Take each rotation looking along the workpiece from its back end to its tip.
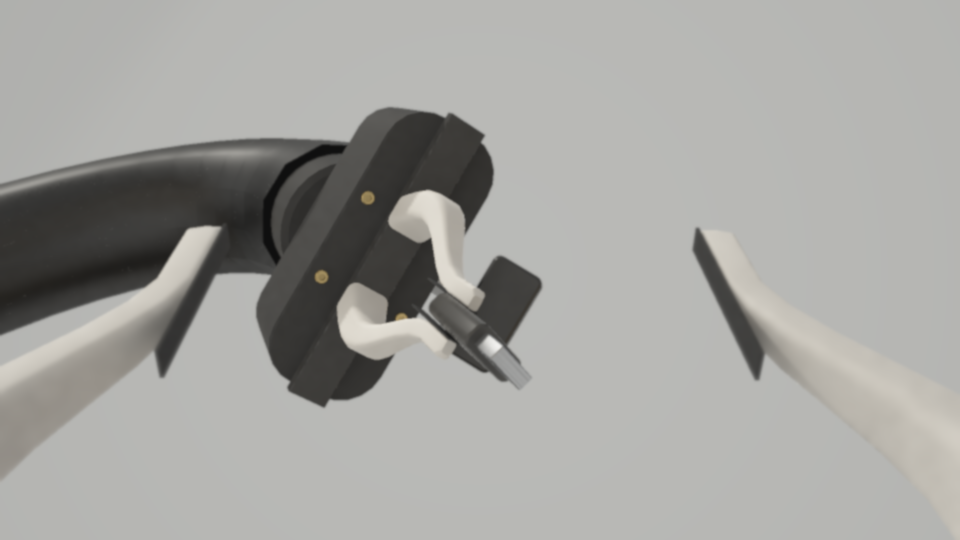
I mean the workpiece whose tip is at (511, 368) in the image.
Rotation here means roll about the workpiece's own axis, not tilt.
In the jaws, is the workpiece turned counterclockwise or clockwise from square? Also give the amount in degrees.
Counterclockwise, 17°
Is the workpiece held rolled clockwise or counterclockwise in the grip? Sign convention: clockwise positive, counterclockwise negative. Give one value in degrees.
-17
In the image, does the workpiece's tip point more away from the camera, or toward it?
Toward
